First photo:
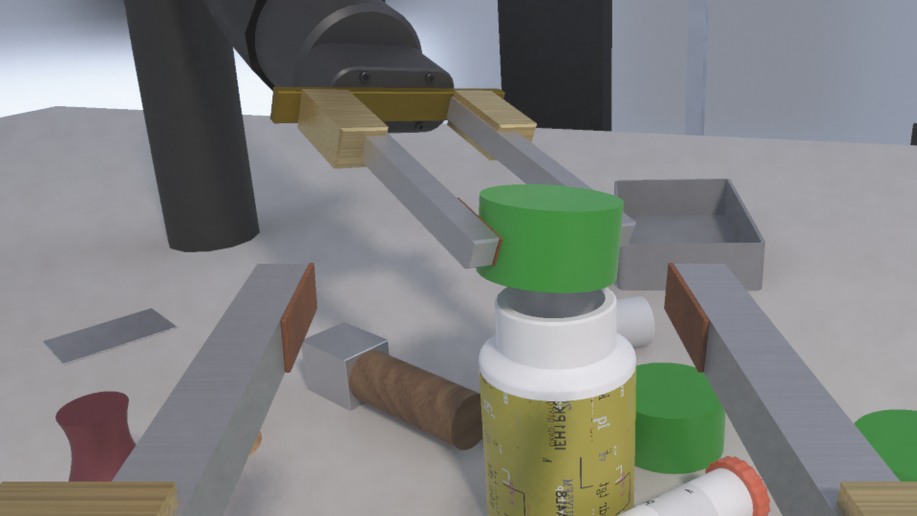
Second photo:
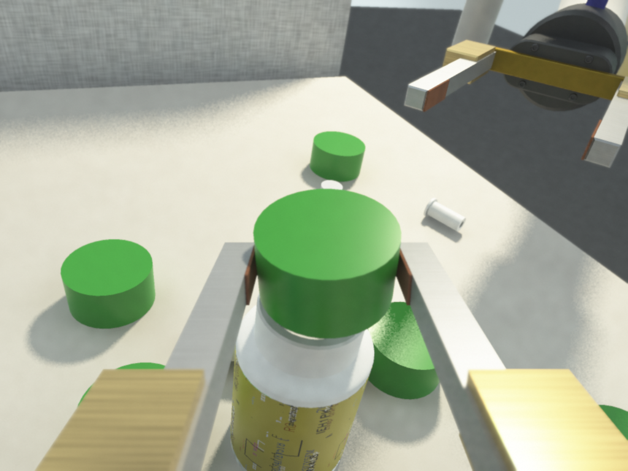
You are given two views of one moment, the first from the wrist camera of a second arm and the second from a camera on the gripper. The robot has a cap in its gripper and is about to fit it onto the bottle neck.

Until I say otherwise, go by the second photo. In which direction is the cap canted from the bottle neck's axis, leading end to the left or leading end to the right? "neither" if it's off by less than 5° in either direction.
Right

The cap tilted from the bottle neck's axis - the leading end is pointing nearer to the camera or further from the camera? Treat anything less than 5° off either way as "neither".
neither

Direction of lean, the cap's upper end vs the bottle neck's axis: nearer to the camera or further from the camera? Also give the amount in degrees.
Nearer, 2°
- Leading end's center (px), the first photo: (545, 272)
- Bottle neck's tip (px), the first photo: (555, 297)
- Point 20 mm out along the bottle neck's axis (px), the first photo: (553, 247)
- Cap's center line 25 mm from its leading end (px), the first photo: (550, 205)
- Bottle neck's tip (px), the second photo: (313, 303)
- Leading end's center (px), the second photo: (325, 286)
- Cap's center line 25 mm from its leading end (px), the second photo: (327, 235)
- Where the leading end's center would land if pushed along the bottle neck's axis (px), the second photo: (321, 305)
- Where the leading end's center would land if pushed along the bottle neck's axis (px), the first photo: (546, 299)

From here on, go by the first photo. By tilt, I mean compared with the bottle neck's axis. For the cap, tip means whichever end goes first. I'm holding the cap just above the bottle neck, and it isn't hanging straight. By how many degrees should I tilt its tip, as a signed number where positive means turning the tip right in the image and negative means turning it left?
5°
